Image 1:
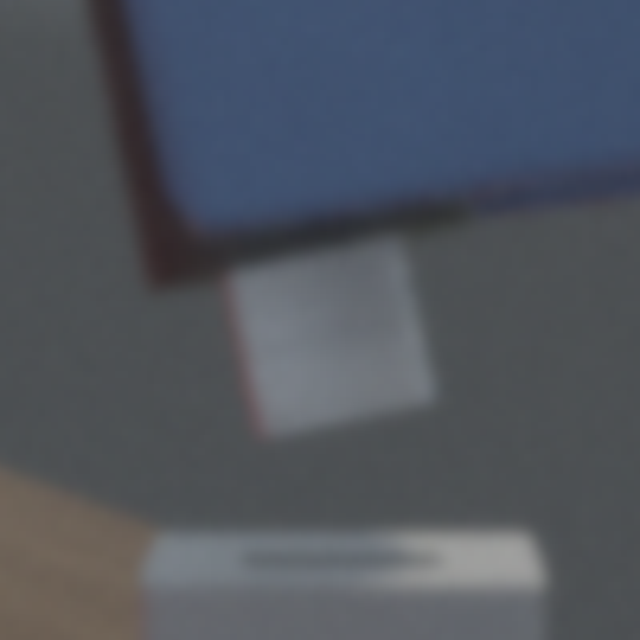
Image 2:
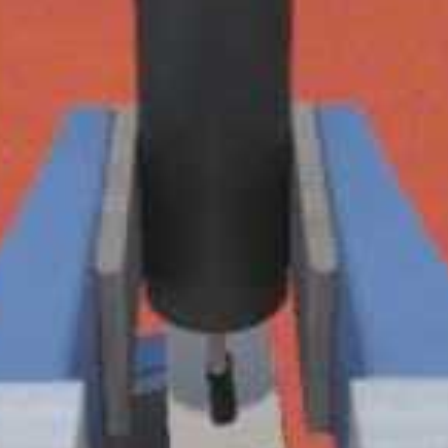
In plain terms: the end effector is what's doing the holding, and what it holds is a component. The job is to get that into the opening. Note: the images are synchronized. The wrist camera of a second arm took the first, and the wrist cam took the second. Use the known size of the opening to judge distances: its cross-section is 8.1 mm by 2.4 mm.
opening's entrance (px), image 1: (342, 558)
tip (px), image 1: (346, 418)
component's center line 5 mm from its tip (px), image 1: (319, 297)
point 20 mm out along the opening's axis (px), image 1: (342, 63)
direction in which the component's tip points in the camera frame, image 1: [0.22, 0.98, -0.03]
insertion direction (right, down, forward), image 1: [0.00, 0.99, 0.11]
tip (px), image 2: (216, 346)
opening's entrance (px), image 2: (221, 386)
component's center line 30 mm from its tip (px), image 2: (213, 43)
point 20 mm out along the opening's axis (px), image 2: (190, 235)
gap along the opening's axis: 6 mm
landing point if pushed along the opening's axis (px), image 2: (224, 386)
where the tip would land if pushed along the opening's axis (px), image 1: (346, 557)

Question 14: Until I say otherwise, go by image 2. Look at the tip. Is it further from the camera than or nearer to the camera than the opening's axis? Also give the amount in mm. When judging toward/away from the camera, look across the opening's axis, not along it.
0 mm

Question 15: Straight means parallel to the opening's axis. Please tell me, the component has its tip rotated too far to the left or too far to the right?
Too far to the left.

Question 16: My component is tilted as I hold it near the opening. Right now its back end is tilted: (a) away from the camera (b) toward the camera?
a

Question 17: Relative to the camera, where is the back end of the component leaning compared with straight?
Away from the camera

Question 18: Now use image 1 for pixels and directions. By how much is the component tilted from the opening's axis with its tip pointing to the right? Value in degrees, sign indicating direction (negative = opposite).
12

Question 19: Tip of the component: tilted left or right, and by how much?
Right by 12°
